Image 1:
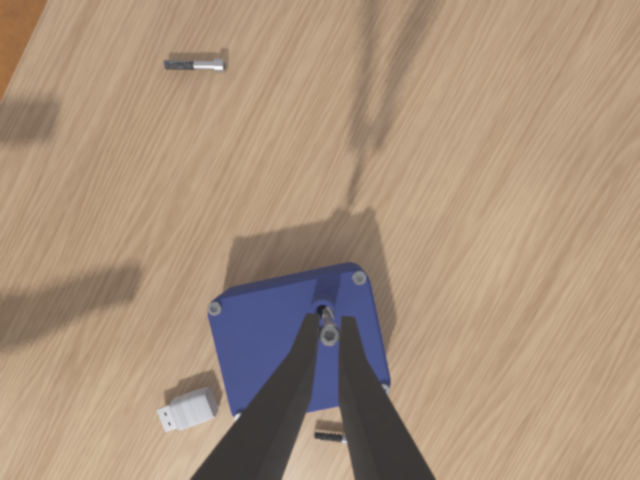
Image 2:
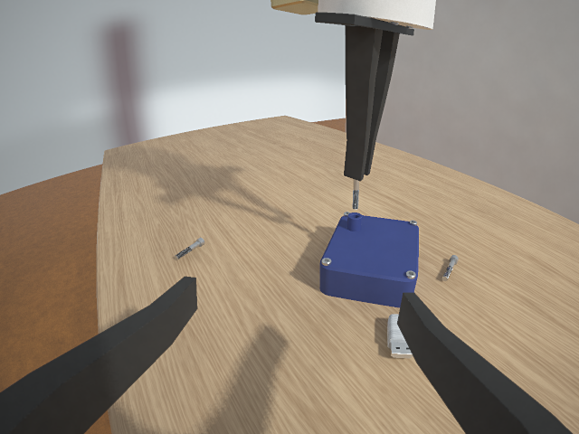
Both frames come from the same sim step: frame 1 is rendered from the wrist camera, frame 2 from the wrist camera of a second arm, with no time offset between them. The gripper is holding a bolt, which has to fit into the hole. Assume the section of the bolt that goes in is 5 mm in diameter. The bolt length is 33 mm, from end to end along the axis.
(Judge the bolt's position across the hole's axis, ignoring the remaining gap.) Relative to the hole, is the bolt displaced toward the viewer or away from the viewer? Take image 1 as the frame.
Toward the viewer
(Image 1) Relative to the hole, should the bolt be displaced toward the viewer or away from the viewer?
Away from the viewer
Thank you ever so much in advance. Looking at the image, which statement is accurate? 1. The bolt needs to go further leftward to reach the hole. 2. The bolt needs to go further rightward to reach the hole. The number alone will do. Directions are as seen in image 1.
1
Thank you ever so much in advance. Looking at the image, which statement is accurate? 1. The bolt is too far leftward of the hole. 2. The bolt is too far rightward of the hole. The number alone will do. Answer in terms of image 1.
2
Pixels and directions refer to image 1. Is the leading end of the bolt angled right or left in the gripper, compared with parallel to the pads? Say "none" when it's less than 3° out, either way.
none
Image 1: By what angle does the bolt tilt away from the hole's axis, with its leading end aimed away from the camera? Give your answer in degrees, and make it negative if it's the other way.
+1
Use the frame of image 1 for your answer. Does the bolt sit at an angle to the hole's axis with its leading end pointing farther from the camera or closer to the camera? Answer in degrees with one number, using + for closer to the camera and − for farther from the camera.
-1
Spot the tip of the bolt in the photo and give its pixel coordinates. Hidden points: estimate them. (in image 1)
(328, 312)
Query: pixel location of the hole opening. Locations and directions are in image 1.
(322, 311)
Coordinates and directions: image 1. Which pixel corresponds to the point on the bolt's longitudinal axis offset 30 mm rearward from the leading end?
(329, 332)
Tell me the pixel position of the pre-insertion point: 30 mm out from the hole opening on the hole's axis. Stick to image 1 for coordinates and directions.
(322, 332)
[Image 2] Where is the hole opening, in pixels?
(355, 215)
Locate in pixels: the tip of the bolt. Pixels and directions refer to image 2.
(355, 208)
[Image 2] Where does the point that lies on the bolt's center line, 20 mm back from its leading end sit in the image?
(356, 185)
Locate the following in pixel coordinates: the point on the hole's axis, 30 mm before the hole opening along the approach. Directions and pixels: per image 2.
(356, 181)
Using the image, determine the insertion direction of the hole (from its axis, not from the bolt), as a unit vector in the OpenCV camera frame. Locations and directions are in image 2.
[0.04, 0.88, 0.47]
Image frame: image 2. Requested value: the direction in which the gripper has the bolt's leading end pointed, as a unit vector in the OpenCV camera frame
[0.05, 0.89, 0.46]
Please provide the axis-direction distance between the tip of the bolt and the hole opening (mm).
5.2 mm
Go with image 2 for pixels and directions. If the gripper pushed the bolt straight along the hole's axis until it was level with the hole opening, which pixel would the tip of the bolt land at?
(355, 213)
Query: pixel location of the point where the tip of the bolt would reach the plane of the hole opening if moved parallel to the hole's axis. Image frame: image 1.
(327, 309)
